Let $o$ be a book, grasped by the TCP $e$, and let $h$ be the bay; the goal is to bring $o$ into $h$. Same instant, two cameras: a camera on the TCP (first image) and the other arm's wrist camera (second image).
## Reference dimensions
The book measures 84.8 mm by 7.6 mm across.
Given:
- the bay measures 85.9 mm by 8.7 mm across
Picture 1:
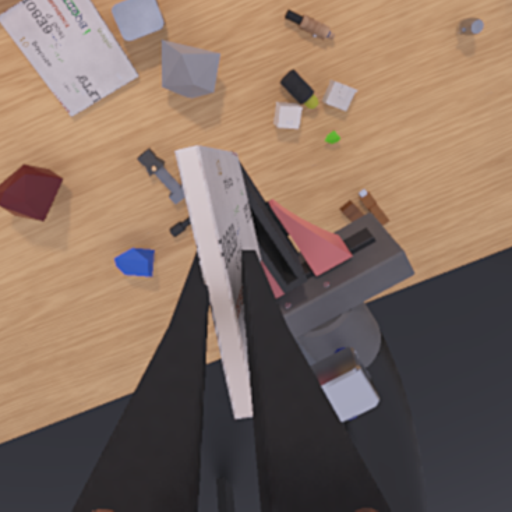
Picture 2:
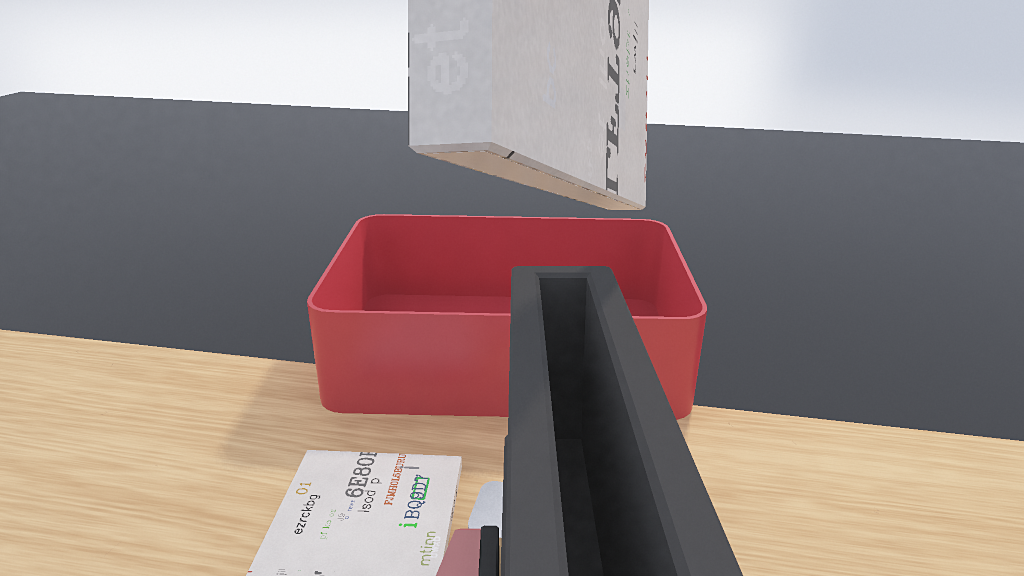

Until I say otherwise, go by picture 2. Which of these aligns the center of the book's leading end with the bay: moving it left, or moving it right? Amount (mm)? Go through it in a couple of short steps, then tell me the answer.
Leading end at [573, 192], bay at [584, 379]
Gap along the axis ≈ 19.8 mm
Pushed straight in, it lands at [570, 323]
Its miss has a component of 16.2 px left
Scale that way ≈ 7.32 px/mm
Offset = 16.2 / 7.32 = 2.2 mm
=> right, 2.2 mm

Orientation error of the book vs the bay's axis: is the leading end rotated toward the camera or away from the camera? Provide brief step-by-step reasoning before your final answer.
If it were straight, the book would be seen about 79° from end-on
It's seen about 95° from end-on
Its back end leans 95 - 79 = 16° away from the camera, so its leading end points toward the camera
=> toward

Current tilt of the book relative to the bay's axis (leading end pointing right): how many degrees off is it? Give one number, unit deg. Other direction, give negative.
1

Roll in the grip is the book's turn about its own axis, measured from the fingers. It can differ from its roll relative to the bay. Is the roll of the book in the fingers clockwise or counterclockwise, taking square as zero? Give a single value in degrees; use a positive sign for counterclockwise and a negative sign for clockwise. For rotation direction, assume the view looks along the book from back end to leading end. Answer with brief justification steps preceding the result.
Across its leading end, its midline runs from [551, 192] to [596, 191]
Square in the fingers, that would run from [553, 193] to [594, 191]
So it's rolled about 14° counterclockwise
=> 14

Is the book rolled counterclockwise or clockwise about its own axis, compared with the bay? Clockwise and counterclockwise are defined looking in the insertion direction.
clockwise

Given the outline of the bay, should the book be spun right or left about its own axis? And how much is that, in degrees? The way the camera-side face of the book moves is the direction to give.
right, 19 degrees

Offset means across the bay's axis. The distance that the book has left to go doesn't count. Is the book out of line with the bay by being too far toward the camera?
No

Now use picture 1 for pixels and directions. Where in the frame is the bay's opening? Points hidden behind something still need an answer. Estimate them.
[260, 233]

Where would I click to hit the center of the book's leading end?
[246, 223]

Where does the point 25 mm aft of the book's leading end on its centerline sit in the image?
[242, 231]

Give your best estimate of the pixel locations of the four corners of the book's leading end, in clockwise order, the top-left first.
[225, 155], [236, 153], [267, 291], [256, 293]

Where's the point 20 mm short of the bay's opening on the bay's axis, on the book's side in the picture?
[263, 247]

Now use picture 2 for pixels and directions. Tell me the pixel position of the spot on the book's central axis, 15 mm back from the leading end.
[574, 84]

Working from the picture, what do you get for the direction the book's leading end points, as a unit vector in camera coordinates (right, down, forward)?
[-0.01, 1.00, 0.05]

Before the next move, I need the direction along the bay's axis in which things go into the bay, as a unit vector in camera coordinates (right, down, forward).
[0.00, 0.95, 0.33]

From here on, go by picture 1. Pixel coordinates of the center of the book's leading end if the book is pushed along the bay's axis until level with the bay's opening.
[244, 211]

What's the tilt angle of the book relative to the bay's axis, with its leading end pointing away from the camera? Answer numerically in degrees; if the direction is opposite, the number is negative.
15

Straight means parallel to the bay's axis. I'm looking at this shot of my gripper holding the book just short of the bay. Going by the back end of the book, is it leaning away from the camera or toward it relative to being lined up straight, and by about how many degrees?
Toward the camera, 15°

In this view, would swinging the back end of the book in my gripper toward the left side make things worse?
Yes

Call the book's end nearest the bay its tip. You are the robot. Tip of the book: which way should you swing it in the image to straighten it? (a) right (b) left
b
